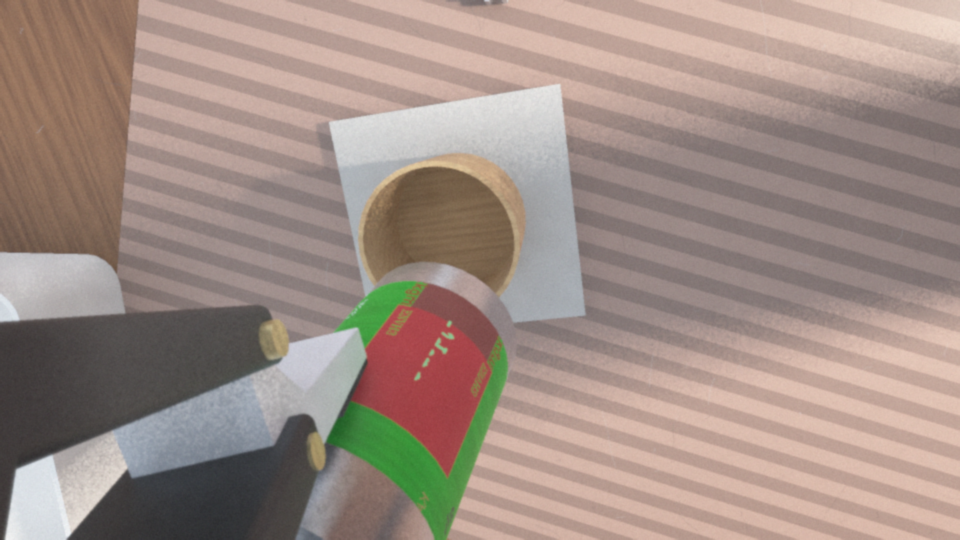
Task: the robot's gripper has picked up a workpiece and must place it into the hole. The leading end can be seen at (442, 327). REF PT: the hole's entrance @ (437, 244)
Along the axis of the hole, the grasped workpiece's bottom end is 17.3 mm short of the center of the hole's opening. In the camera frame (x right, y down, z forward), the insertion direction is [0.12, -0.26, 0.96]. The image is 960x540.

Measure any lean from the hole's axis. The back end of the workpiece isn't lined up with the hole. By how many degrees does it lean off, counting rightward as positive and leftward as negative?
-10°
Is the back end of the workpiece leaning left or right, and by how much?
Left, 10°
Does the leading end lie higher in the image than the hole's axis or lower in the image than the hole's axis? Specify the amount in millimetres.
21 mm lower
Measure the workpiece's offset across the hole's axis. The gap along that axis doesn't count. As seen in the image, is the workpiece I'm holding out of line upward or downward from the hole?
downward
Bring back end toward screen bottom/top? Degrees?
Toward screen top, 14°
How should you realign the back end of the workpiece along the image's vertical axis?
Tilt it up
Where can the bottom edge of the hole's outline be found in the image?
(439, 316)
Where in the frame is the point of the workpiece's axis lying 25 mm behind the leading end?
(409, 382)
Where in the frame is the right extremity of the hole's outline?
(514, 246)
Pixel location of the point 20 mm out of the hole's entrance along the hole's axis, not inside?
(423, 259)
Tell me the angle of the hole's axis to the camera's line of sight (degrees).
17
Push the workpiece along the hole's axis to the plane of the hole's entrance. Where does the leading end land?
(452, 308)
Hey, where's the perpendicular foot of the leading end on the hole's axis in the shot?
(425, 257)
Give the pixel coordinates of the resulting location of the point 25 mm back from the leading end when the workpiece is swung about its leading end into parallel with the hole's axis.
(423, 363)
